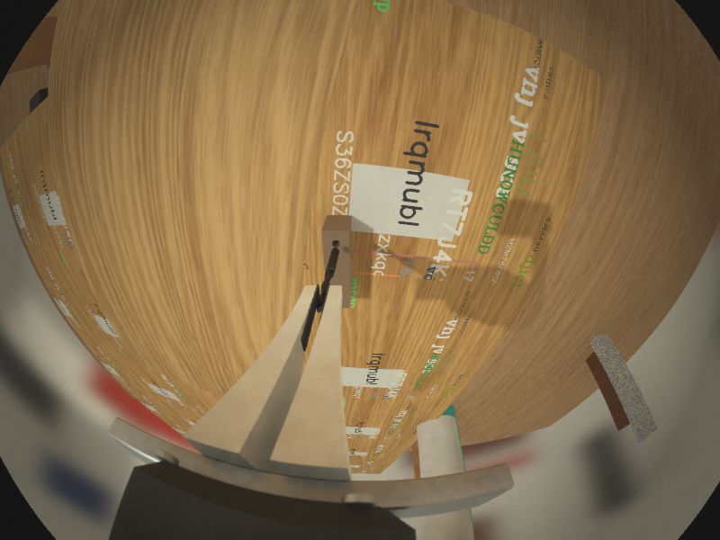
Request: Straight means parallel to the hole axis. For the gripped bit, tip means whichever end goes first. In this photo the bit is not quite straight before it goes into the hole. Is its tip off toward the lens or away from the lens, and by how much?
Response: Away from the lens, 8°
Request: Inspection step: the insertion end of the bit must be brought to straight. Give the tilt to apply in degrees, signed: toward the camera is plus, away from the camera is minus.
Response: 8°
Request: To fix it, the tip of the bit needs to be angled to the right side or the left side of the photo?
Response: It needs to be angled to the left side.
